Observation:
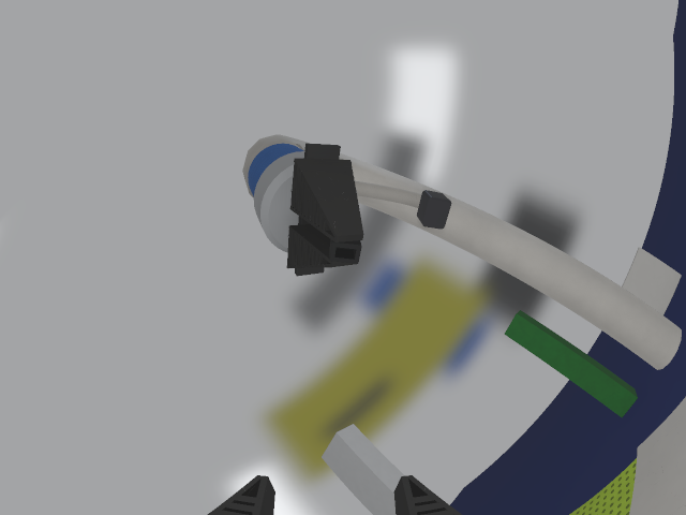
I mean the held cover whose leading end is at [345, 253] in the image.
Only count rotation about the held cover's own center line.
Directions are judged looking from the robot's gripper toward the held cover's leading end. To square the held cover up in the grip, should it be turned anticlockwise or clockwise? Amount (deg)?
0°
